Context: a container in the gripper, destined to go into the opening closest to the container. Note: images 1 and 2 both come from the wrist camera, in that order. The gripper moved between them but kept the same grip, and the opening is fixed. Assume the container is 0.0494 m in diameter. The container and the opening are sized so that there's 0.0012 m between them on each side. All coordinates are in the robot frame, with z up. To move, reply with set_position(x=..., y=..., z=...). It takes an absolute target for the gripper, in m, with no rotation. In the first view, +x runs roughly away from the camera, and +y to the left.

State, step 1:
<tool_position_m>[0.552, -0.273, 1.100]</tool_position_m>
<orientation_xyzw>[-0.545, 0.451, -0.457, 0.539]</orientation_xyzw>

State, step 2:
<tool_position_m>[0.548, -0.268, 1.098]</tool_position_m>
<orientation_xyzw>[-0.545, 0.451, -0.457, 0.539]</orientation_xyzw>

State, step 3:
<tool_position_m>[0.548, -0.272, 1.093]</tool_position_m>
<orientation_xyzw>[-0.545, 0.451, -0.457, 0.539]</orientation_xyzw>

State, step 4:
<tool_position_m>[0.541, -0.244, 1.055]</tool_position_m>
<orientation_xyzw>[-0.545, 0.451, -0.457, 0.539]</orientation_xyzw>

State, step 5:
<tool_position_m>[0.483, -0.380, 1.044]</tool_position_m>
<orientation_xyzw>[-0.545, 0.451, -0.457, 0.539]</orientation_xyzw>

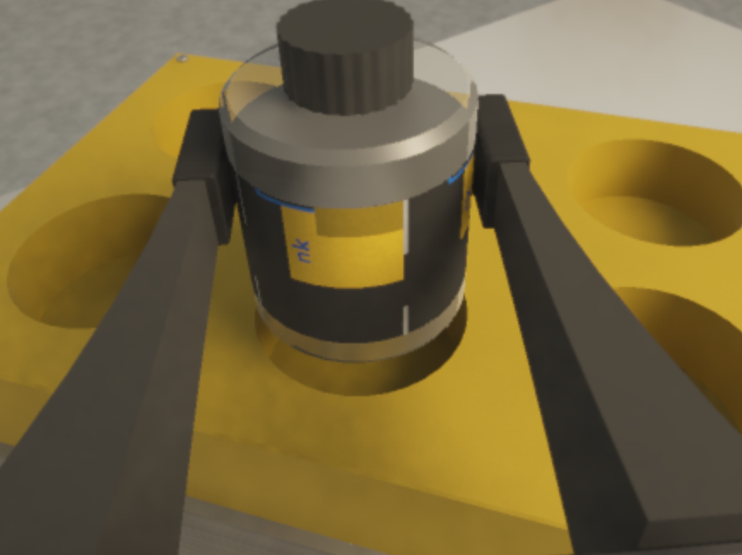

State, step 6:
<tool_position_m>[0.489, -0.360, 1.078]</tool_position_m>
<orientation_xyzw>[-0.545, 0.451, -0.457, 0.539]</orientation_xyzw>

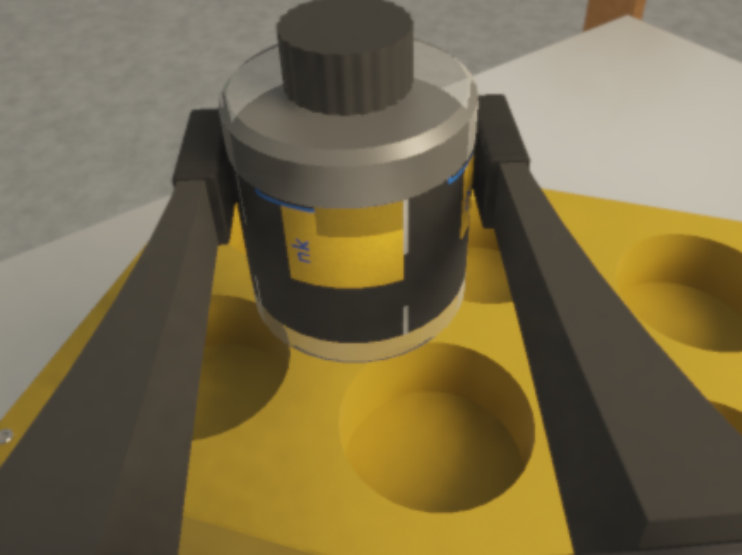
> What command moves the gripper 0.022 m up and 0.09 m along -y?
set_position(x=0.489, y=-0.450, z=1.100)
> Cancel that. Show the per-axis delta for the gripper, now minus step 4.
[-0.052, -0.116, 0.023]
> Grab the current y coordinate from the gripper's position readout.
-0.360
